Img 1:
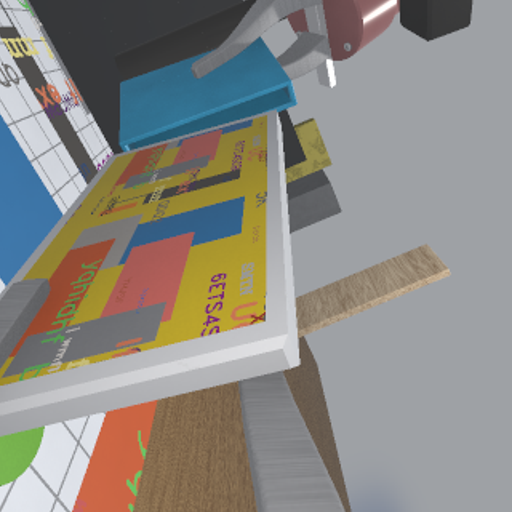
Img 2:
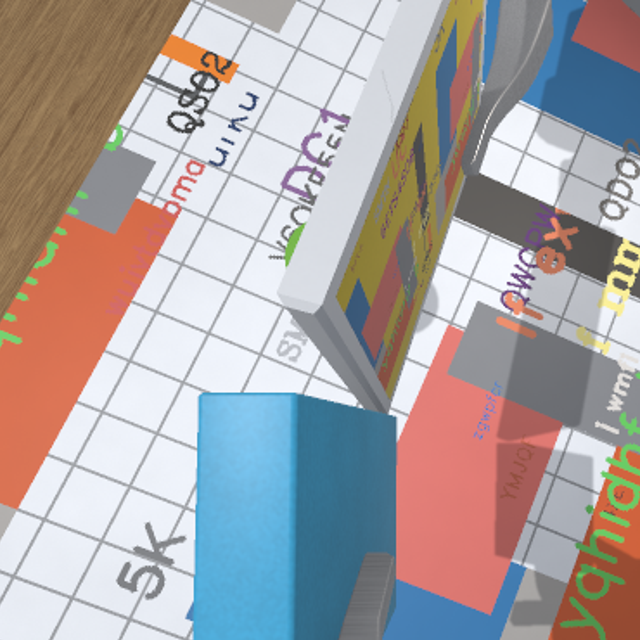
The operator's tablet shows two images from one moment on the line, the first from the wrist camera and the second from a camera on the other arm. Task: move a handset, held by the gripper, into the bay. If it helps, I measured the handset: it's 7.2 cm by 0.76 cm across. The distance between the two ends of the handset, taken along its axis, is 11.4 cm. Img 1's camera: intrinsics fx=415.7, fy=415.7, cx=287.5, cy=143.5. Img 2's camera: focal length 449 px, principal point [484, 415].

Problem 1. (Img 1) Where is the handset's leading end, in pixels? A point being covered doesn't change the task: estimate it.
[196, 139]

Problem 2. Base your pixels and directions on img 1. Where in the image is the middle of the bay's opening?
[212, 123]

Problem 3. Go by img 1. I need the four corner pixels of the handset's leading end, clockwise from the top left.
[116, 156], [274, 112], [277, 122], [121, 166]

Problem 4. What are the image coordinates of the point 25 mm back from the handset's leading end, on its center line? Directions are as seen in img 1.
[185, 166]

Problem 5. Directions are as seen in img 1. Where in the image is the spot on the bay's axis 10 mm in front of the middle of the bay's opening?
[216, 136]

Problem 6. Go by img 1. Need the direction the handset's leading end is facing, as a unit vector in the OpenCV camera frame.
[-0.04, -0.40, 0.91]

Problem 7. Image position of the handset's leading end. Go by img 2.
[348, 378]

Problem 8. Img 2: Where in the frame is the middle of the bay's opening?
[336, 409]

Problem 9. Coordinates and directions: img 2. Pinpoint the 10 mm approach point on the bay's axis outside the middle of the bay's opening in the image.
[337, 363]

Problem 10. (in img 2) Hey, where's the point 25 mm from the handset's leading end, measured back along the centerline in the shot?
[381, 287]

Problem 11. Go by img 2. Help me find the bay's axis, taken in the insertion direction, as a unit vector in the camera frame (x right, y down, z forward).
[0.00, 1.00, -0.04]

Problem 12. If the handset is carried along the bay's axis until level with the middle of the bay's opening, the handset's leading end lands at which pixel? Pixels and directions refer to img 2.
[348, 411]

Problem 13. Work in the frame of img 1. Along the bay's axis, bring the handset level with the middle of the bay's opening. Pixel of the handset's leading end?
[194, 129]

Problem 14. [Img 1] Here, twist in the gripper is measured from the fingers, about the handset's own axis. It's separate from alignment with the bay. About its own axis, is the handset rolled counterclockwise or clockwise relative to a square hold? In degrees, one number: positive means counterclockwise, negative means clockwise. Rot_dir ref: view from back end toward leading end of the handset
15

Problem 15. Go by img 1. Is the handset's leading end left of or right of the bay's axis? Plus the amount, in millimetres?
8 mm left

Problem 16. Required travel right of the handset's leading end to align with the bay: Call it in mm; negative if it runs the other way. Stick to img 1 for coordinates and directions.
8

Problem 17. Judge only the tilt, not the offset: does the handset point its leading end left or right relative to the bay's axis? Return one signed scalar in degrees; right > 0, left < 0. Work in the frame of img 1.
13

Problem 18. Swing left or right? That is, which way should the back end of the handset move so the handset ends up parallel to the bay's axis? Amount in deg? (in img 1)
13° right

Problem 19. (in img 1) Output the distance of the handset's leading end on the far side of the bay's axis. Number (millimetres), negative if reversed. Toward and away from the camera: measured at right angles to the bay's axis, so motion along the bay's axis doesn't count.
1

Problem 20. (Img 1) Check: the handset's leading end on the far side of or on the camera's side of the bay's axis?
far side

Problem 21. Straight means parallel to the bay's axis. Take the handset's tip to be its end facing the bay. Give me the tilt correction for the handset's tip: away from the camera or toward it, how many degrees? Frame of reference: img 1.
Toward the camera, 14°

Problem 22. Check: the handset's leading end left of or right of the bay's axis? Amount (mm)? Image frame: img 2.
3 mm right

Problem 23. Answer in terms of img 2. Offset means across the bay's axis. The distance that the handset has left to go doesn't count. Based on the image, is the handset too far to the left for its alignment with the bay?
No
